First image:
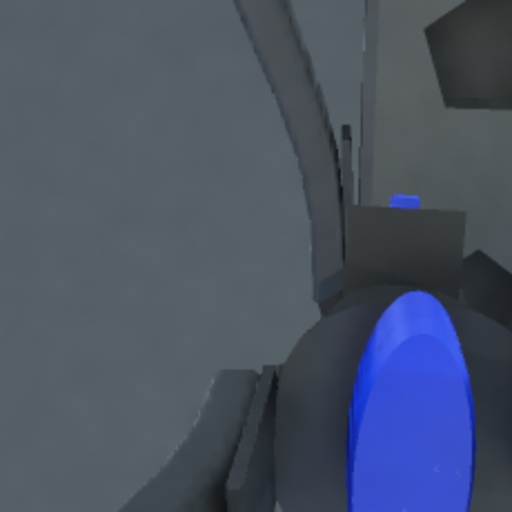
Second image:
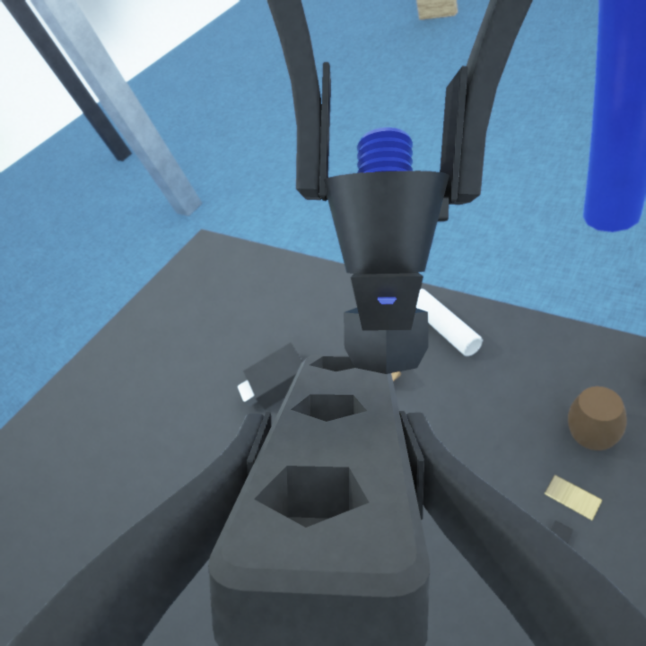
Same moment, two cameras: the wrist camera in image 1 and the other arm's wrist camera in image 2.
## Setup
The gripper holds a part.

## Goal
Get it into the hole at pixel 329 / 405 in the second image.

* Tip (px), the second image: (385, 365)
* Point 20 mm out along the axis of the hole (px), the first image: (487, 351)
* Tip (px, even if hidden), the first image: (387, 295)
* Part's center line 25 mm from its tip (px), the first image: (394, 349)
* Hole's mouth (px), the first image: (475, 314)
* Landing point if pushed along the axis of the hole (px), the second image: (385, 417)

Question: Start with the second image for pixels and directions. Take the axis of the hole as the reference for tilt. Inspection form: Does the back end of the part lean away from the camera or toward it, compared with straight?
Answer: The back end leans 1.6° away from the camera.

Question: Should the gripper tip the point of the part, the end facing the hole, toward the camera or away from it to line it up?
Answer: Away from it

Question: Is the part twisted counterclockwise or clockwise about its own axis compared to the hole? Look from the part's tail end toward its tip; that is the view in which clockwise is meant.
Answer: Clockwise
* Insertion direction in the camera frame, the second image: [0.01, 0.98, 0.18]
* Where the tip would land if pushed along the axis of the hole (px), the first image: (384, 267)

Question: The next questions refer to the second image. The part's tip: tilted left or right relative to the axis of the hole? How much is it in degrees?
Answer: 0.9 deg right
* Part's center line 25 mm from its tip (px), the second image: (385, 284)
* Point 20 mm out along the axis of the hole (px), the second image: (328, 348)

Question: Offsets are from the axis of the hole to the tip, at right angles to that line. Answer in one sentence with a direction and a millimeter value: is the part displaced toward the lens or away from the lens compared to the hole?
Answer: It is displaced 9.3 mm toward the lens.

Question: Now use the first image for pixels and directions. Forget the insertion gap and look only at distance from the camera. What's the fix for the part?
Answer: Move it away from the camera.

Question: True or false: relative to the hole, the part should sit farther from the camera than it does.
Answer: True
